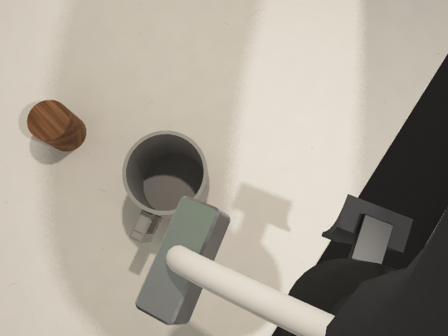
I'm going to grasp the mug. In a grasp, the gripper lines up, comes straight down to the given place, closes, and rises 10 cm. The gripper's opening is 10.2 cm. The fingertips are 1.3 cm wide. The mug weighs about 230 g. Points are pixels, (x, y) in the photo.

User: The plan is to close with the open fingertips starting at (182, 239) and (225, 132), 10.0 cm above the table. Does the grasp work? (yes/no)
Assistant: no
